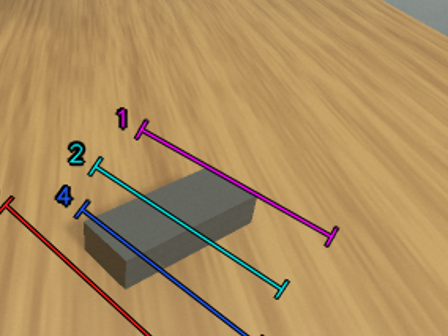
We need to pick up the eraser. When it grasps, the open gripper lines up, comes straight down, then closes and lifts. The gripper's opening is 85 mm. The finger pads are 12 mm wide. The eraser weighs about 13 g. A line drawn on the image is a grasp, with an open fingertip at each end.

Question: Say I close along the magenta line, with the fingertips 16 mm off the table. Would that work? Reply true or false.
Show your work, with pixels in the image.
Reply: Open fingertips: (141, 129) and (331, 236)
Way in: clear.
Between the pads: nothing. They close 4 mm short of it.
Answer: false
